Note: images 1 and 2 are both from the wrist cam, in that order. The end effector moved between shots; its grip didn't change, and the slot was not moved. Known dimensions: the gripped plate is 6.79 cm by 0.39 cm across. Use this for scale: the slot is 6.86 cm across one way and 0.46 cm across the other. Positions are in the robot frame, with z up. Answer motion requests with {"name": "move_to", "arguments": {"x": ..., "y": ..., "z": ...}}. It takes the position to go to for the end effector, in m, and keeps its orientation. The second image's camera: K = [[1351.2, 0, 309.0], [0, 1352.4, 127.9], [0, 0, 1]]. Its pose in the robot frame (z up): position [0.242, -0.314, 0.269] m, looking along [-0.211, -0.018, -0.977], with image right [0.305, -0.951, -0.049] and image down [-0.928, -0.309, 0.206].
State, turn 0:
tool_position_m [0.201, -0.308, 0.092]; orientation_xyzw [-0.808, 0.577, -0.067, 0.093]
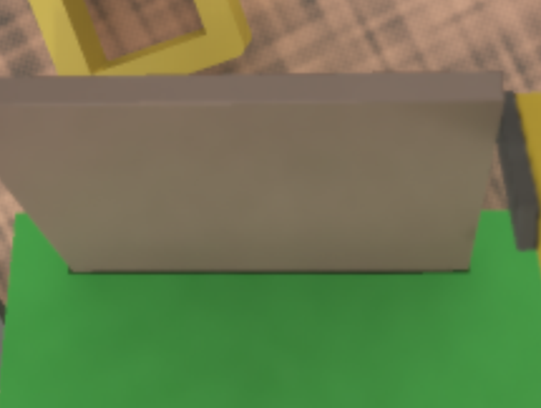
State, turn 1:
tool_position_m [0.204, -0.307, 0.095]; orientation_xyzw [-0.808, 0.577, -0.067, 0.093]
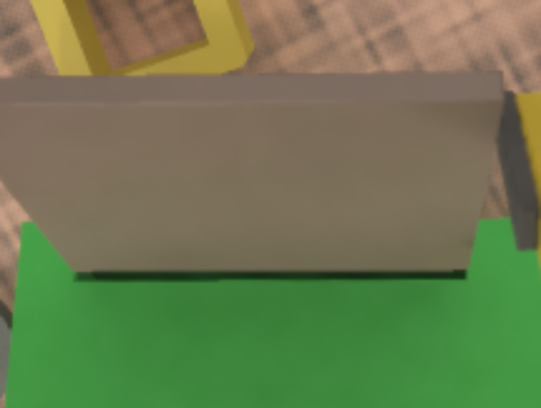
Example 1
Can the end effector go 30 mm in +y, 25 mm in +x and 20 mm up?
{"name": "move_to", "arguments": {"x": 0.229, "y": -0.277, "z": 0.115}}
